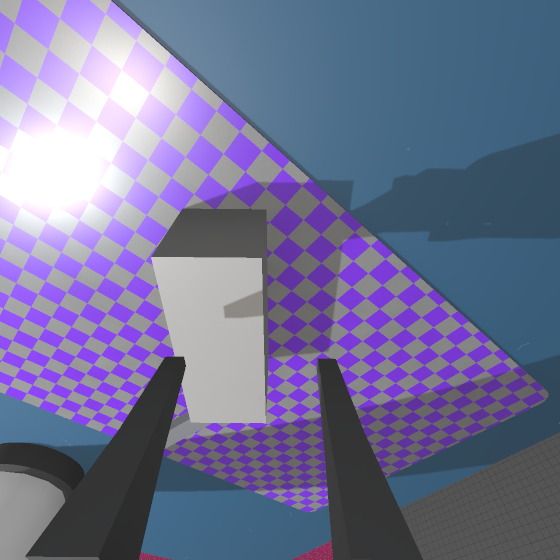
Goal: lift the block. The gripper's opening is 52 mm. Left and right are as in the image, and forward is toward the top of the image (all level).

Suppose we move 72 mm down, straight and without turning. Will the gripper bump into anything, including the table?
Yes

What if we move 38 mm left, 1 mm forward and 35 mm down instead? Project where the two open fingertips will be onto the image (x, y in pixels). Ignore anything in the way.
(123, 304) and (231, 306)

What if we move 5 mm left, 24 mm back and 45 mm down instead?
(203, 328) and (298, 329)

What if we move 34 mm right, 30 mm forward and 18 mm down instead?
(271, 270) and (405, 272)

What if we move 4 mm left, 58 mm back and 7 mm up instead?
(192, 457) and (302, 458)

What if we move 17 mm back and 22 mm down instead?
(201, 351) and (310, 352)

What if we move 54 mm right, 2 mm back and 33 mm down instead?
(314, 312) and (422, 313)

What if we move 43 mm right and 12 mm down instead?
(292, 339) and (415, 341)

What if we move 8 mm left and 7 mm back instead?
(169, 372) and (297, 374)
